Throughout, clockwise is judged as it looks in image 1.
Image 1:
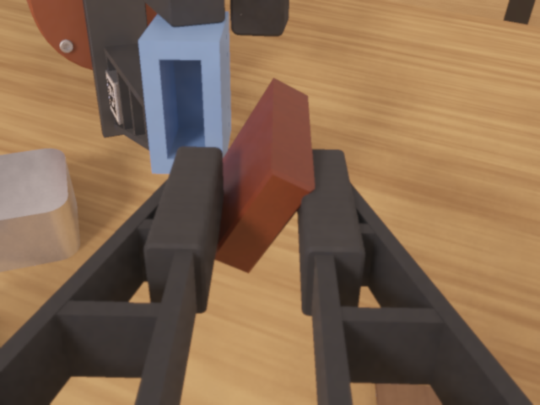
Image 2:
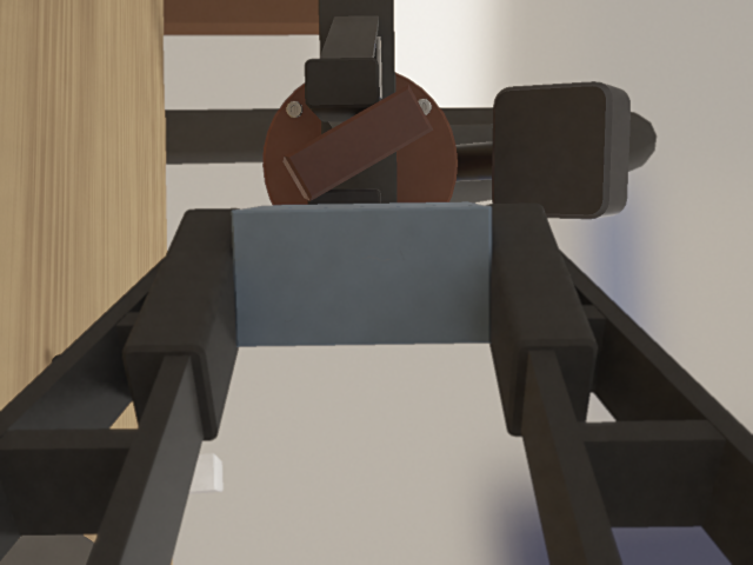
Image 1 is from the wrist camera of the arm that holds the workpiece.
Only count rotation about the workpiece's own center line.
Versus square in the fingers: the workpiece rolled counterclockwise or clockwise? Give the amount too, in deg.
Clockwise, 29°
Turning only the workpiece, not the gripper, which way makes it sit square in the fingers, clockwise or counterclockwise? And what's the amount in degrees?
Counterclockwise, 29°
